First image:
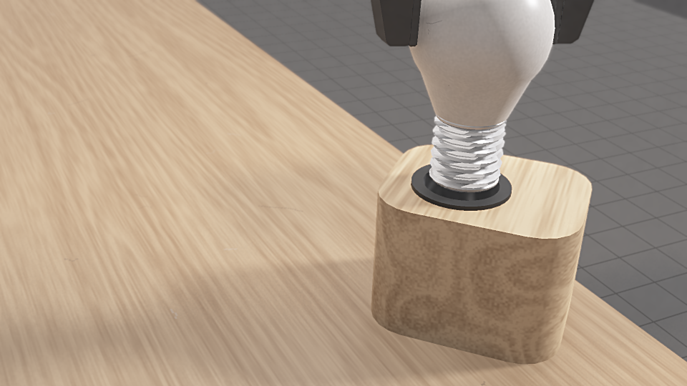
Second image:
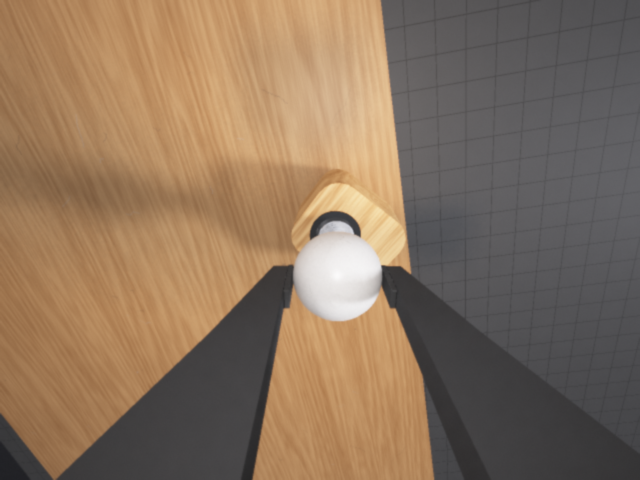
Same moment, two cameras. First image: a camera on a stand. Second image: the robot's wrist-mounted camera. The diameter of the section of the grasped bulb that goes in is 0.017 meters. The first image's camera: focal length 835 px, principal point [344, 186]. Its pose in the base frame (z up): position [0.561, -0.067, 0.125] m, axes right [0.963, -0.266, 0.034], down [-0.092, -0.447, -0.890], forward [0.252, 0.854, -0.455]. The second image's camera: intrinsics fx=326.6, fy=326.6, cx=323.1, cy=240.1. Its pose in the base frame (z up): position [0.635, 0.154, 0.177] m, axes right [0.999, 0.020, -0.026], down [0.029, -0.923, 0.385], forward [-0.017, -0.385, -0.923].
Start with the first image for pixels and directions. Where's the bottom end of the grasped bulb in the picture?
[464, 177]
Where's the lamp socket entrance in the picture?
[461, 182]
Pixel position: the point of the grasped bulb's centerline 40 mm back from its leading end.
[481, 13]
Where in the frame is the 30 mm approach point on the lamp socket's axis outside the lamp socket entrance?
[474, 63]
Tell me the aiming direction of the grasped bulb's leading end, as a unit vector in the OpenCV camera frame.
[-0.03, 0.89, 0.46]
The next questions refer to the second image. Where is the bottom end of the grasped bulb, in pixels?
[336, 237]
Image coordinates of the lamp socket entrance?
[335, 236]
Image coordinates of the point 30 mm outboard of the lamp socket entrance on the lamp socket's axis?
[335, 265]
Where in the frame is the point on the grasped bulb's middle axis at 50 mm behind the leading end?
[337, 295]
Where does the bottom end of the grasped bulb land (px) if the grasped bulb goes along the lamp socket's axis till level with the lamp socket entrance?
[336, 236]
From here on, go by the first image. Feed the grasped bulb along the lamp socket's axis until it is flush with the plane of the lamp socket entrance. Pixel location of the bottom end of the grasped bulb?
[463, 182]
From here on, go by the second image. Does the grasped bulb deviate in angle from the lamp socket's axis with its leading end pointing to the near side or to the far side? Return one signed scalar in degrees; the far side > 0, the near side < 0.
-0.1
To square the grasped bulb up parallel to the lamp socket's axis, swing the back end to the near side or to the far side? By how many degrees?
Near side, 0.1°
